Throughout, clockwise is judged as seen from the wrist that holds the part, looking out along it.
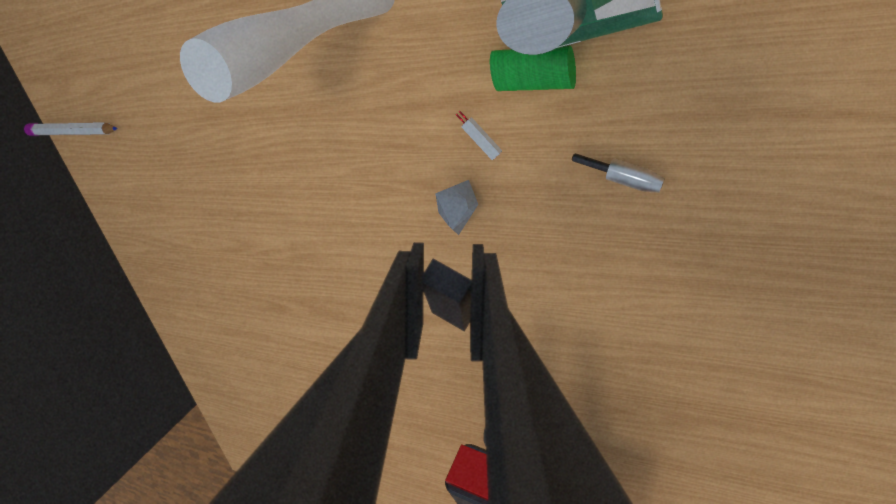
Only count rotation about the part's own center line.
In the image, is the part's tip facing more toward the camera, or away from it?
Away

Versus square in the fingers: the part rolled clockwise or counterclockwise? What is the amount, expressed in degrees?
Clockwise, 29°
